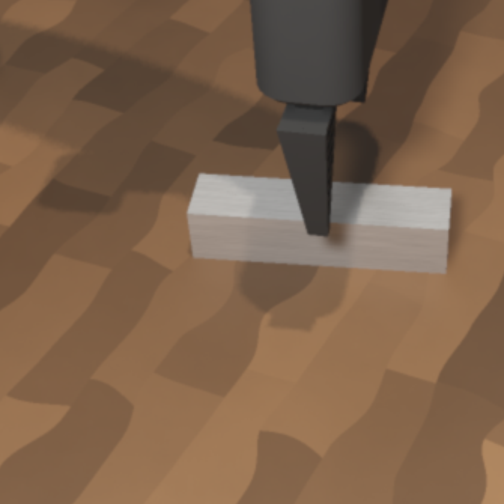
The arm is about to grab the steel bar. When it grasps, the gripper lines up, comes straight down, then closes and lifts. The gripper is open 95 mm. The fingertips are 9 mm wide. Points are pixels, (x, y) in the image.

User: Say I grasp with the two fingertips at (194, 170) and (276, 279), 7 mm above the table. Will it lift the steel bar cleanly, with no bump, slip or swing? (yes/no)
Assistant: no
